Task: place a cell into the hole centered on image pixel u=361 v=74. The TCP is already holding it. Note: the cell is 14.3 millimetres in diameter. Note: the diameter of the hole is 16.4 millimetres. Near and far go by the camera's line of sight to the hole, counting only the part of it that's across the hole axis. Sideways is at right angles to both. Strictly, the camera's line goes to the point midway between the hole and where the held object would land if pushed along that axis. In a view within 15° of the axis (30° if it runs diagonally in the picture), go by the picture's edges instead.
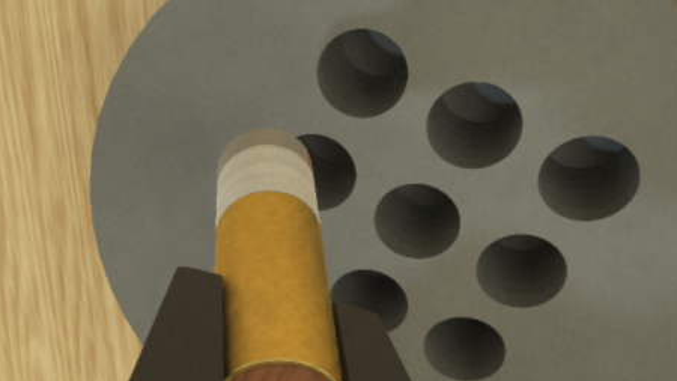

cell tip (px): [264, 169]
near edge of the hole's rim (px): [386, 35]
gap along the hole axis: 34.0 mm
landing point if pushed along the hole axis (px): [314, 93]
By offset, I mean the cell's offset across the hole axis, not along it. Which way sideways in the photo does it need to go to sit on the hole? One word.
right
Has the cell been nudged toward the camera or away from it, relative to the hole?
Away from it
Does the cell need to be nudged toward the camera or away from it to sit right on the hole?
Toward it
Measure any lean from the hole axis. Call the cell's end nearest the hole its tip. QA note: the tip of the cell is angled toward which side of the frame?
Left
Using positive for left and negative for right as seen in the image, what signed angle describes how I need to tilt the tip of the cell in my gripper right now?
-18°
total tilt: 18 degrees
